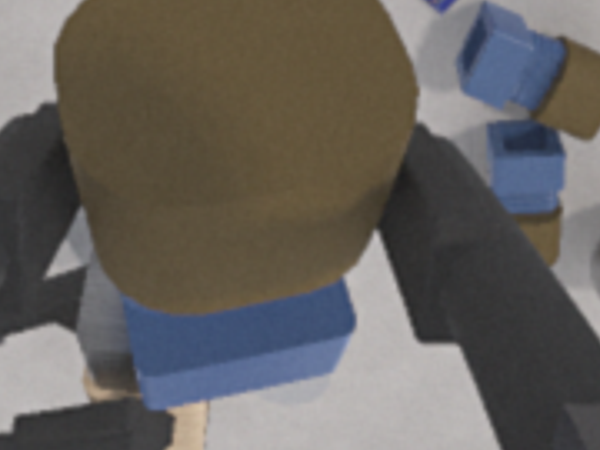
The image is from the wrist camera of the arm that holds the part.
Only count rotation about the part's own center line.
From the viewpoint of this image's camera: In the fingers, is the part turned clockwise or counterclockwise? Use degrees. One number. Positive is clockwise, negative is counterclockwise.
-16

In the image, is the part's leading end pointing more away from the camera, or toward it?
away

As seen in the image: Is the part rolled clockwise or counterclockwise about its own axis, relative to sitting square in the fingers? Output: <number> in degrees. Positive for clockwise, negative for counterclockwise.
-16

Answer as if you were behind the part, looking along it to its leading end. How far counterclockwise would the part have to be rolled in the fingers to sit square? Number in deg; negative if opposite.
-16
